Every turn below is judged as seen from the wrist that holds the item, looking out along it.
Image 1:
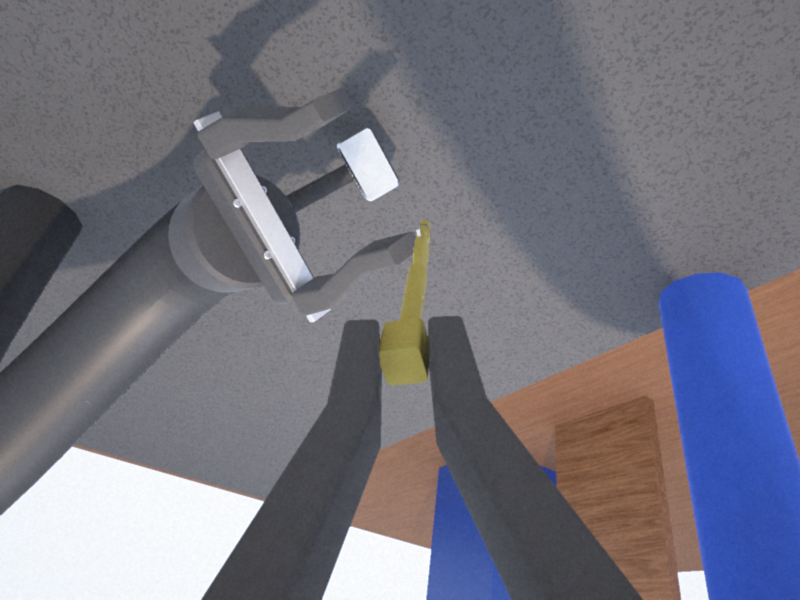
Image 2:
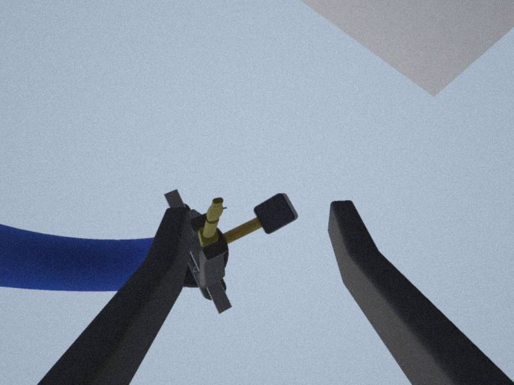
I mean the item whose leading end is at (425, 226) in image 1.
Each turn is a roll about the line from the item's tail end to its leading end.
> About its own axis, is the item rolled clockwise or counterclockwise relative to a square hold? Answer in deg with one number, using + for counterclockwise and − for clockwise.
12
